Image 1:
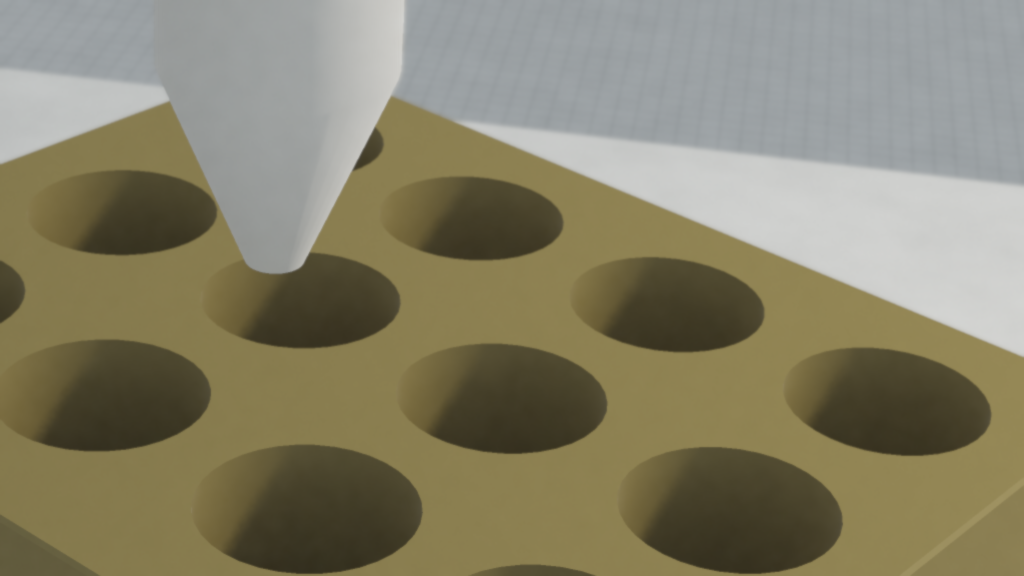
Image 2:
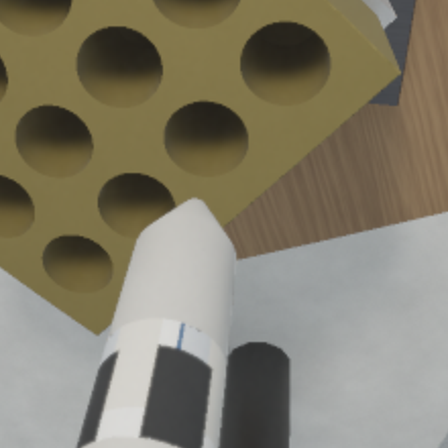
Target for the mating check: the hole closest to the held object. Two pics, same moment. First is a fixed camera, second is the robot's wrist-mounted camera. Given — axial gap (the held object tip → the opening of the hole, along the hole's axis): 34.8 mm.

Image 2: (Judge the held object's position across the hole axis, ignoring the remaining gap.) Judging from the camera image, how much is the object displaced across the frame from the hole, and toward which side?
1.0 mm toward the right
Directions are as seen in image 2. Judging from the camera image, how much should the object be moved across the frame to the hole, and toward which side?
1.0 mm toward the left
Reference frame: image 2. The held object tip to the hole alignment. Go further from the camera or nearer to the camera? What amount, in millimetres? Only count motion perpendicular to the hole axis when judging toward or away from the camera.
nearer, 4.6 mm
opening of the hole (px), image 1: (307, 506)
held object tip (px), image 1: (274, 259)
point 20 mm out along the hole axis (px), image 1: (311, 368)
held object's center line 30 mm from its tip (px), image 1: (279, 22)
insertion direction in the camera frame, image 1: [-0.07, 0.88, 0.47]
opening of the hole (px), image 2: (205, 140)
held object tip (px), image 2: (195, 208)
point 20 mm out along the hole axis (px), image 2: (199, 169)
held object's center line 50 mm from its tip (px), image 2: (172, 322)
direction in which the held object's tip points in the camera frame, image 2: [0.08, -0.54, 0.84]
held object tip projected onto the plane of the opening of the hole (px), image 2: (206, 152)
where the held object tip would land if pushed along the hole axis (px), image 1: (269, 506)
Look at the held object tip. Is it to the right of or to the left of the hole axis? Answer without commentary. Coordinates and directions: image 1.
left
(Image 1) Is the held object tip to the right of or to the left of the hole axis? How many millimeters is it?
left, 4.7 mm
